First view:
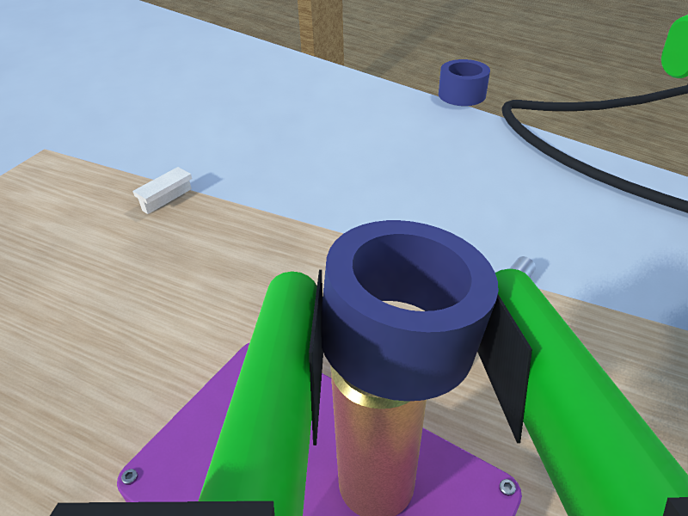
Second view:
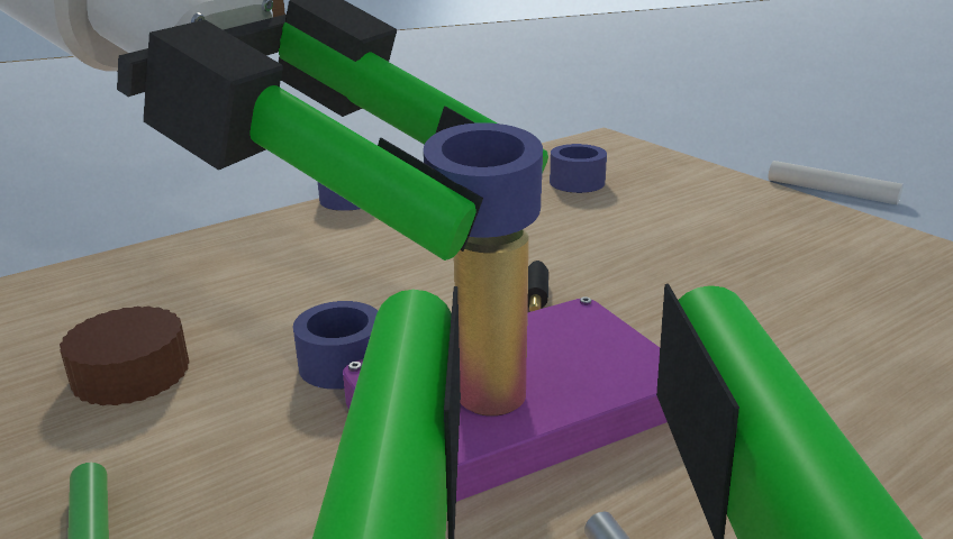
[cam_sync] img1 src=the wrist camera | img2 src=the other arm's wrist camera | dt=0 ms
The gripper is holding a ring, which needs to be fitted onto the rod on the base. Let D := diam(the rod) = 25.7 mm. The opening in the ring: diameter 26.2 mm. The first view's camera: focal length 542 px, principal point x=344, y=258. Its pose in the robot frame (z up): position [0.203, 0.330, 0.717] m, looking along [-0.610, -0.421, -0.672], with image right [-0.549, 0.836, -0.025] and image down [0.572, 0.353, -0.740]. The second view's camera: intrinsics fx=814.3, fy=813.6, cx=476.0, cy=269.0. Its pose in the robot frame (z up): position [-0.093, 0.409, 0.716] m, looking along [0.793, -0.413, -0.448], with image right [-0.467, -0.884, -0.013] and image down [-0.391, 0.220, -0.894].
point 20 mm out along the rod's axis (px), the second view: x=490, y=176
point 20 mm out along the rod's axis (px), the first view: x=382, y=308
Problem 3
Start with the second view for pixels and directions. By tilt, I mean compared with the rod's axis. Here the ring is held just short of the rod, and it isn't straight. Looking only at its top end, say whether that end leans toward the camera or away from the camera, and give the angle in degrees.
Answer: Toward the camera, 8°
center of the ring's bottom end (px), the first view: x=396, y=337
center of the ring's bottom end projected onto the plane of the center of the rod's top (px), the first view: x=394, y=363
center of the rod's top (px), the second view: x=490, y=231
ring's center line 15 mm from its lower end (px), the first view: x=406, y=292
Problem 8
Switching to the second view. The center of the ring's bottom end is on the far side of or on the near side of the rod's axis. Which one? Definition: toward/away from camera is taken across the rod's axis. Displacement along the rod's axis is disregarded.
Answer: near side
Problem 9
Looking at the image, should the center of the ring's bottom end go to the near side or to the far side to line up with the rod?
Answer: far side
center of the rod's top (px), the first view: x=380, y=360
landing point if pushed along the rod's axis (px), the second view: x=483, y=235
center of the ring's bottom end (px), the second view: x=483, y=207
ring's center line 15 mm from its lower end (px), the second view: x=483, y=166
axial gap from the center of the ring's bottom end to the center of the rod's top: 10.1 mm
